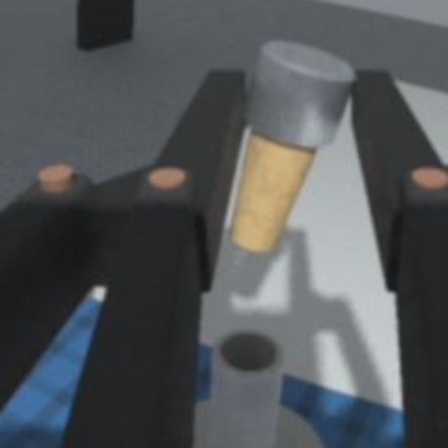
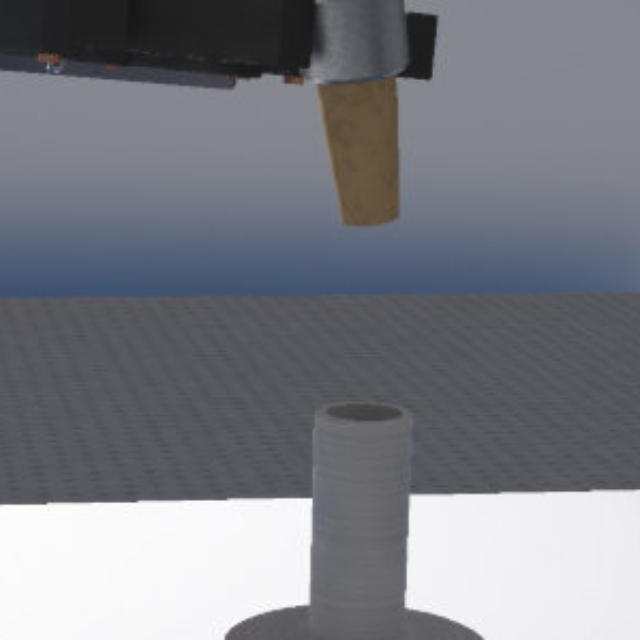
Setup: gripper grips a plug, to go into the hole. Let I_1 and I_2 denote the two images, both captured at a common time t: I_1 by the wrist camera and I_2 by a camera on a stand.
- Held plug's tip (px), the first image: (252, 237)
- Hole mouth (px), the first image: (248, 351)
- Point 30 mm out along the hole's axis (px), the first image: (255, 261)
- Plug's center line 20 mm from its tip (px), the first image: (276, 162)
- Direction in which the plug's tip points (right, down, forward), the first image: [-0.29, 0.91, 0.29]
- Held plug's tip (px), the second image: (370, 218)
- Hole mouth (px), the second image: (363, 412)
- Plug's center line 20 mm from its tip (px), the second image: (360, 115)
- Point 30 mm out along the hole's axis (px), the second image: (369, 259)
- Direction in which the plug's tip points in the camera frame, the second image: [0.12, 0.91, 0.39]
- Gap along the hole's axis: 38 mm
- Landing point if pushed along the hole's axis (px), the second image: (364, 410)
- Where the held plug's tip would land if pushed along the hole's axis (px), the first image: (243, 354)
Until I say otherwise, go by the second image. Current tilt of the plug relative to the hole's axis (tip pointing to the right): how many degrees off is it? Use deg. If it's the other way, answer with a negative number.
8
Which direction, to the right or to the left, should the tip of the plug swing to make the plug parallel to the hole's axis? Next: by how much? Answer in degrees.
Left, 8°
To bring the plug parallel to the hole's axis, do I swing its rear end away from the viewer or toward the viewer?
Away
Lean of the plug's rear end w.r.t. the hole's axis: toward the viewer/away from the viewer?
Toward
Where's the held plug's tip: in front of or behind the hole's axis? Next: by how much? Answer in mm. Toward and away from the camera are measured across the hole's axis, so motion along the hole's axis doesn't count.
Behind, 2 mm
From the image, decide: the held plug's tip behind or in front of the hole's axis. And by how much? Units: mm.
Behind, 2 mm
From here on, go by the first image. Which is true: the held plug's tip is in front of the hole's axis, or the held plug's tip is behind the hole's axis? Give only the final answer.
In front
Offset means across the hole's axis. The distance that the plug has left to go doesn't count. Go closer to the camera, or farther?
Farther.
